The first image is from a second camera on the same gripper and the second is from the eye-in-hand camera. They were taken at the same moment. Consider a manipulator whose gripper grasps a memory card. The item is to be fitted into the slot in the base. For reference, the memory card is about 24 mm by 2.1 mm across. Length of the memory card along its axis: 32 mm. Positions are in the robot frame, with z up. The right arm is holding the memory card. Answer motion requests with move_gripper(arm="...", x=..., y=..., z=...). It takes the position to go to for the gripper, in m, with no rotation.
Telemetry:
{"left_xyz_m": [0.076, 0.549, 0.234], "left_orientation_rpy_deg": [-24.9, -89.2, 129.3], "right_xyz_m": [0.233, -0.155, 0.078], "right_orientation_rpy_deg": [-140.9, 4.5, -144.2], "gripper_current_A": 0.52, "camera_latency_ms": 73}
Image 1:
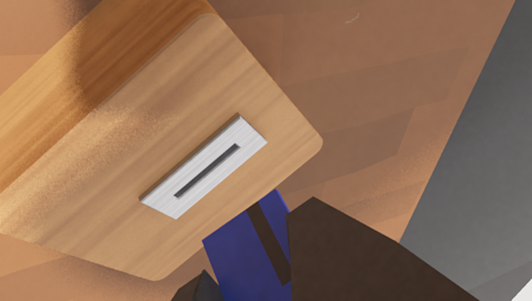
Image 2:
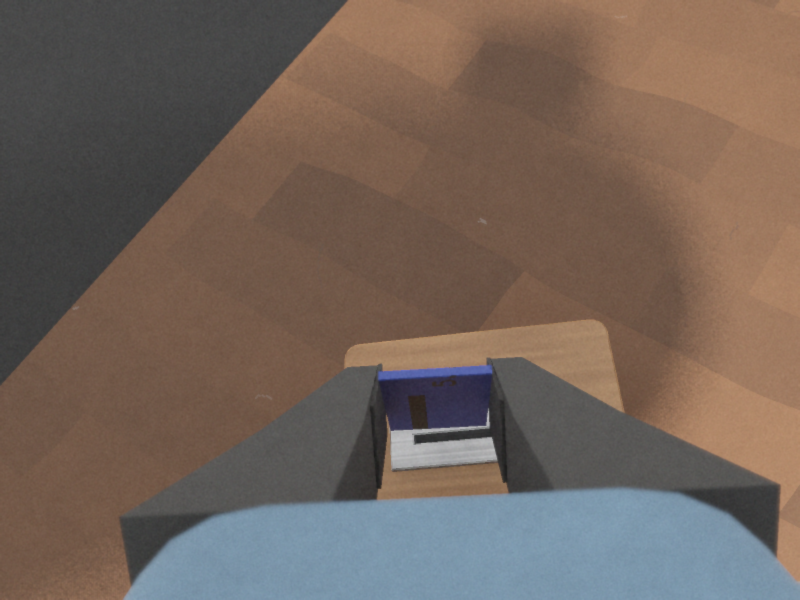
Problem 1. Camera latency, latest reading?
73 ms

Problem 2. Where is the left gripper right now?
[0.076, 0.549, 0.234]

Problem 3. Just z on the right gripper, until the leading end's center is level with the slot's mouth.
move_gripper(arm="right", x=0.233, y=-0.155, z=0.056)

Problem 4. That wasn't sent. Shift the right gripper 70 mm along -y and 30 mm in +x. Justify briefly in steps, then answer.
Now at [0.233, -0.155, 0.078]
Move by [0.030, -0.070, 0.000]
x: 0.233 + 0.030 = 0.263
y: -0.155 - 0.070 = -0.225
z: 0.078 + 0.000 = 0.078
Answer: move_gripper(arm="right", x=0.263, y=-0.225, z=0.078)
